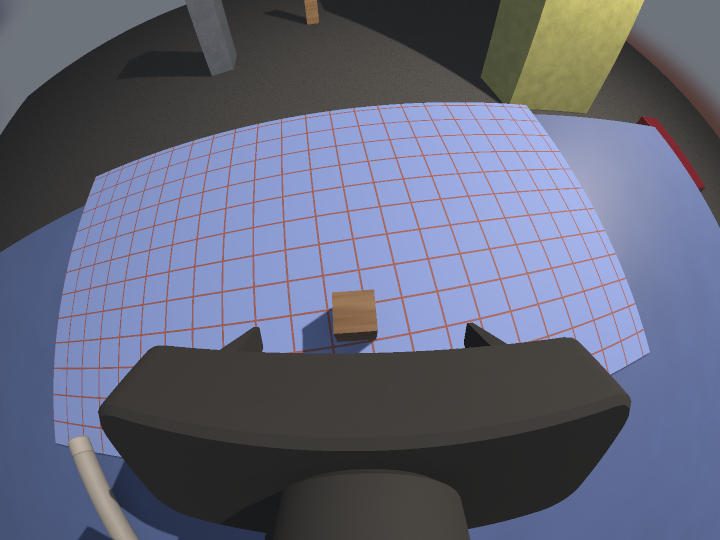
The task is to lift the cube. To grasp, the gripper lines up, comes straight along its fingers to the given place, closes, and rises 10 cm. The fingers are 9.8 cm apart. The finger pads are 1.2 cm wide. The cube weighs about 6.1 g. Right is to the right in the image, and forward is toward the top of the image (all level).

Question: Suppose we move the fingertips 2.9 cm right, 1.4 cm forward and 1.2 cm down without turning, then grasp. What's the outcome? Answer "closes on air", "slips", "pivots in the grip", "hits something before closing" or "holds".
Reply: holds

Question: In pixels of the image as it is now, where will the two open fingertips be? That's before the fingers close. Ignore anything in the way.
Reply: (324, 318) and (504, 311)

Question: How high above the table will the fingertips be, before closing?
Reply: 1.6 cm
